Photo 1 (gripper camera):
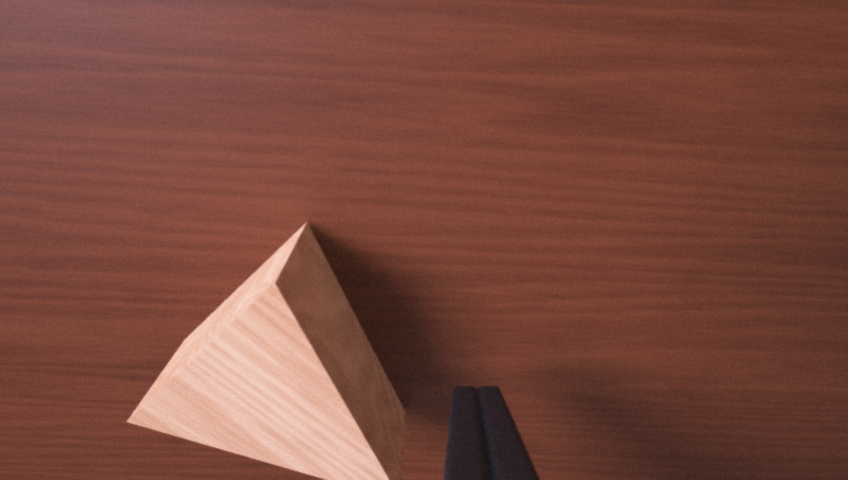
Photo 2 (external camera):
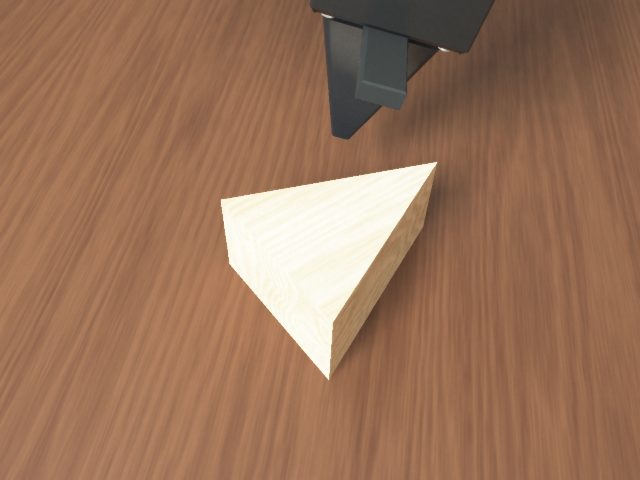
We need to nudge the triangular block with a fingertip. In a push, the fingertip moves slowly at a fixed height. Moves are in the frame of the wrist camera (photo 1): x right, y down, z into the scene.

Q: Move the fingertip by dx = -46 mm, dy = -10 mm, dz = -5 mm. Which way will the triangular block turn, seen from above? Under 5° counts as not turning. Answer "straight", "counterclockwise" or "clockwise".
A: counterclockwise

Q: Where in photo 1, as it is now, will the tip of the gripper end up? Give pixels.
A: (281, 357)

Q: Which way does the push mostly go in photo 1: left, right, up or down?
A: left

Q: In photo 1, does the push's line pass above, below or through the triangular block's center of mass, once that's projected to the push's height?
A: Above it

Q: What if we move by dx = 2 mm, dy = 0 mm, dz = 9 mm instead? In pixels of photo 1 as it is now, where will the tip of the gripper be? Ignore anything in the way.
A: (479, 381)
